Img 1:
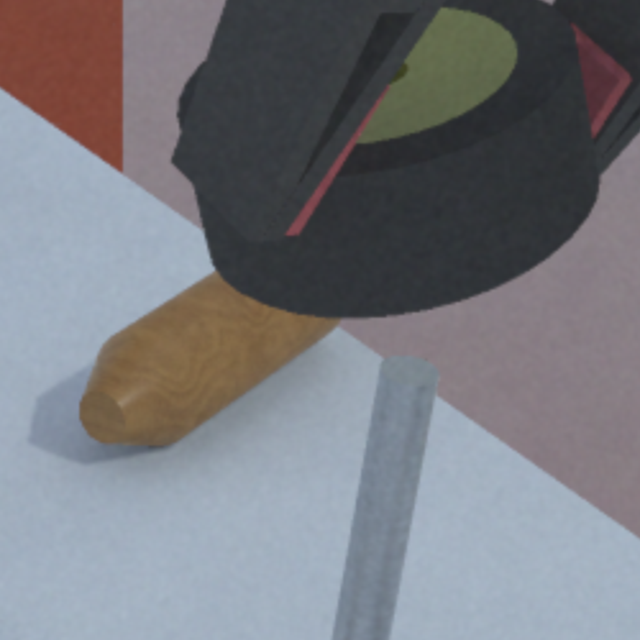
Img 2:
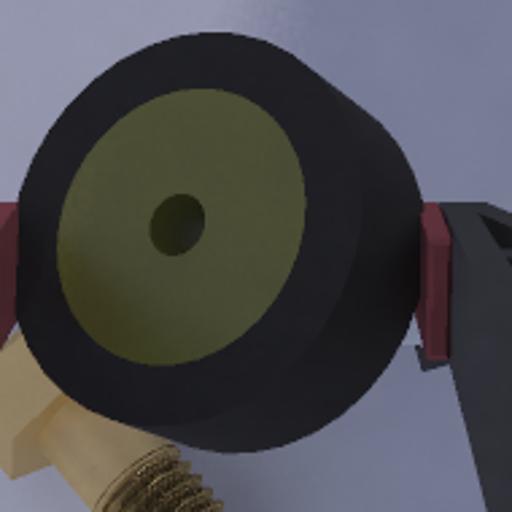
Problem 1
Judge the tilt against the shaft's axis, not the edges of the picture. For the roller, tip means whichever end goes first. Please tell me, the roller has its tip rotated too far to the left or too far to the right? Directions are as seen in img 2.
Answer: Too far to the right.
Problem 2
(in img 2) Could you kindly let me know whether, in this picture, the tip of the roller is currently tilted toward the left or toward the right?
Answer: The tip is tilted toward the right.
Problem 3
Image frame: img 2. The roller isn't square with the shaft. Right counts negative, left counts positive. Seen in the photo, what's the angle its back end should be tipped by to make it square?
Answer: -15°
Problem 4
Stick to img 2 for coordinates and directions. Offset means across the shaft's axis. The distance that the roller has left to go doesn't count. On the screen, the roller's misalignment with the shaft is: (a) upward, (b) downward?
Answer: (a) upward
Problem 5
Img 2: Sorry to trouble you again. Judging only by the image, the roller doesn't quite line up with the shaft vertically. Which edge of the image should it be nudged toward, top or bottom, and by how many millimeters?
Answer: Bottom, 4.2 mm
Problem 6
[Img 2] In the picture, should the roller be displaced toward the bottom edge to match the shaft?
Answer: Yes
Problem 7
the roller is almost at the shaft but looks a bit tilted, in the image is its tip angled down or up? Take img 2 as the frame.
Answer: its tip is angled down.
